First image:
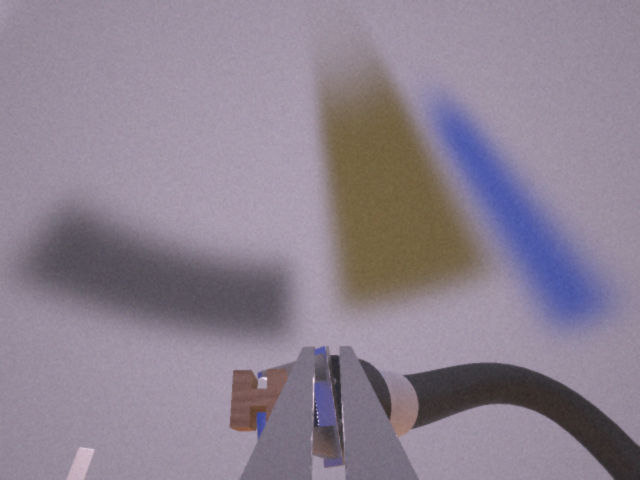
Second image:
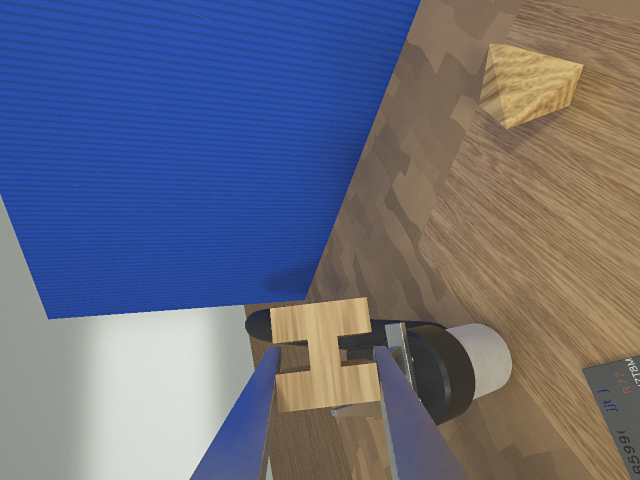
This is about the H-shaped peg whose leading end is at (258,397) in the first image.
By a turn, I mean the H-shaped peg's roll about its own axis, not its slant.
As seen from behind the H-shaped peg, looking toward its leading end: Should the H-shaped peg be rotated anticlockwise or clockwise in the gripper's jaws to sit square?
clockwise
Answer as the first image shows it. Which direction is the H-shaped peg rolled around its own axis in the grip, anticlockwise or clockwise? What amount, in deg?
clockwise, 6°
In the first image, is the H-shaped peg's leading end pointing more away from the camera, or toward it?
toward
